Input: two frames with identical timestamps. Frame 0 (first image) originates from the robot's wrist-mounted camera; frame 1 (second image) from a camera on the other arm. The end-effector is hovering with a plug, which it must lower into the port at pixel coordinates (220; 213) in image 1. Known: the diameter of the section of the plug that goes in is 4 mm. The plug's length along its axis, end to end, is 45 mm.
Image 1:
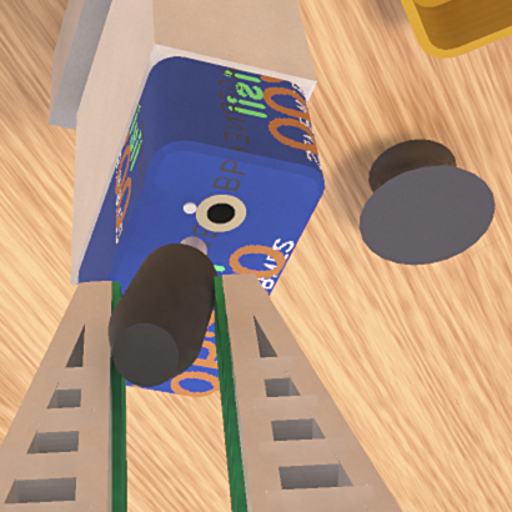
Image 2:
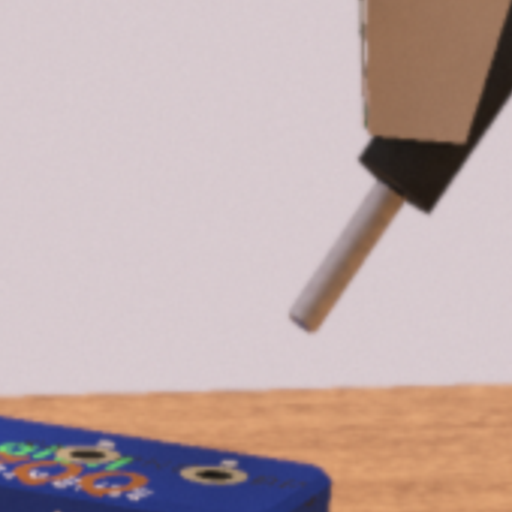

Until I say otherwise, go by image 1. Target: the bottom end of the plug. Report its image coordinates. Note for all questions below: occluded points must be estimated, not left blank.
[193, 249]

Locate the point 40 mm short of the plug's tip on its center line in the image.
[153, 338]

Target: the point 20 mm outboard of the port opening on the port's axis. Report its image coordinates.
[231, 308]

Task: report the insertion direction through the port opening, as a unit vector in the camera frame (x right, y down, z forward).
[-0.03, -0.65, 0.76]

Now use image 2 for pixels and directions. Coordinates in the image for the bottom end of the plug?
[299, 326]

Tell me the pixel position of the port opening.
[213, 475]

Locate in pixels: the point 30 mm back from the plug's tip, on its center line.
[460, 88]

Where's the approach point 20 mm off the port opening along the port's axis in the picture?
[223, 296]

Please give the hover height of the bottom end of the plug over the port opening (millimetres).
16.5 mm

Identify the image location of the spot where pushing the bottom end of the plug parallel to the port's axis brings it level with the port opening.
[287, 469]

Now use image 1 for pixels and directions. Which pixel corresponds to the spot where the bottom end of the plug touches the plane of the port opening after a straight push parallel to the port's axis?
[186, 173]

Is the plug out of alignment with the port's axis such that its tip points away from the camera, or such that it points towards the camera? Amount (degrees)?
Away, 32°

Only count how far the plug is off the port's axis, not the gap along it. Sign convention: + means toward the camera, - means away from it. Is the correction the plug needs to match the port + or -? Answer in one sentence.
The correction is -.

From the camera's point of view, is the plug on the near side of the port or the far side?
The near side.

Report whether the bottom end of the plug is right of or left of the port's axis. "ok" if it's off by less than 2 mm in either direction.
Left

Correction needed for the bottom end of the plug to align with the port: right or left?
Right

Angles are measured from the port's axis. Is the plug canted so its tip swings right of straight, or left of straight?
Right

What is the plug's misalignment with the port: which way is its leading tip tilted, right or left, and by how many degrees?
Right, 6 degrees
